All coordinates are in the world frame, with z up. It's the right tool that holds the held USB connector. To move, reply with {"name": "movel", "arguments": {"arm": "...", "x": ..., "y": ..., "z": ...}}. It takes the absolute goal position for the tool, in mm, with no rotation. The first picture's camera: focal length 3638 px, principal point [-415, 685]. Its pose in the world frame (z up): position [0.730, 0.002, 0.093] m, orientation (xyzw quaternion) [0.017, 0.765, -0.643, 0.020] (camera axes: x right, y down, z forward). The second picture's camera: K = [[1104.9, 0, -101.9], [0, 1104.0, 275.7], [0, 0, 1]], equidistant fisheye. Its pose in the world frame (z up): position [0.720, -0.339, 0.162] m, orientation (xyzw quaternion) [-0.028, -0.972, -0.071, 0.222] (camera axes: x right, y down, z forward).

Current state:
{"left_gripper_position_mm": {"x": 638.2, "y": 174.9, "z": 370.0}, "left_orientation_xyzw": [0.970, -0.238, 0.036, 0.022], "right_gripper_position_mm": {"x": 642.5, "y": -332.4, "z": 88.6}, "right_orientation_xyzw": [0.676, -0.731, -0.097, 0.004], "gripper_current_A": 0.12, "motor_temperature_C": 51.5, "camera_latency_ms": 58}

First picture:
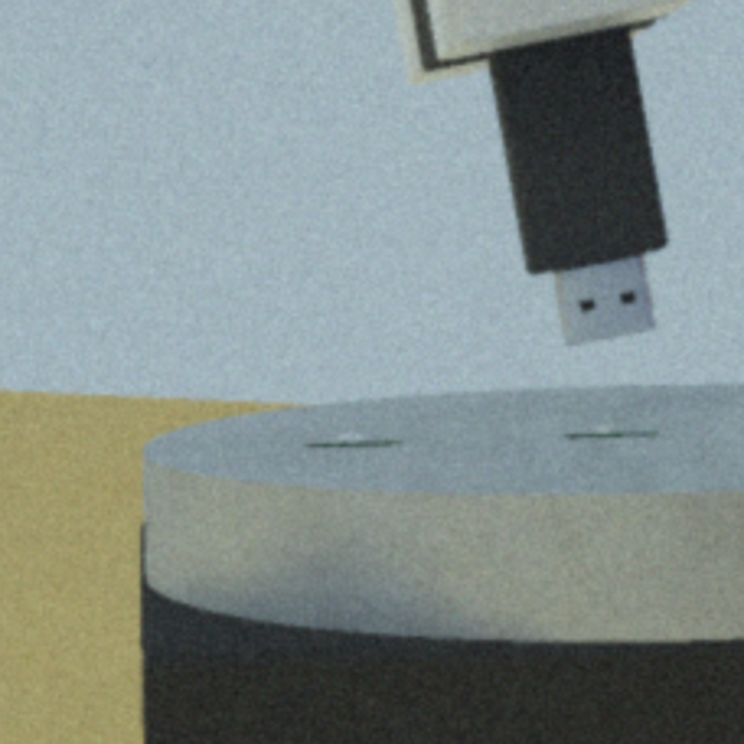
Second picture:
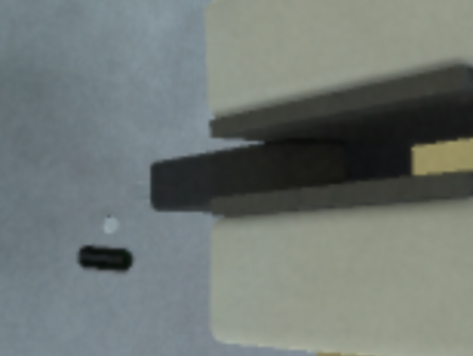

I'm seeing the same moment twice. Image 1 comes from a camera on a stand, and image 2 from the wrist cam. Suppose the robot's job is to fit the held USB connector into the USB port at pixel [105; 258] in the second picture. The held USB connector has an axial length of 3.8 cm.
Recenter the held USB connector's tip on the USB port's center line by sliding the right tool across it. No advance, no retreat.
{"name": "movel", "arguments": {"arm": "right", "x": 645.1, "y": -323.9, "z": 88.6}}
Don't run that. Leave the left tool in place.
{"name": "movel", "arguments": {"arm": "left", "x": 638.2, "y": 174.9, "z": 370.0}}
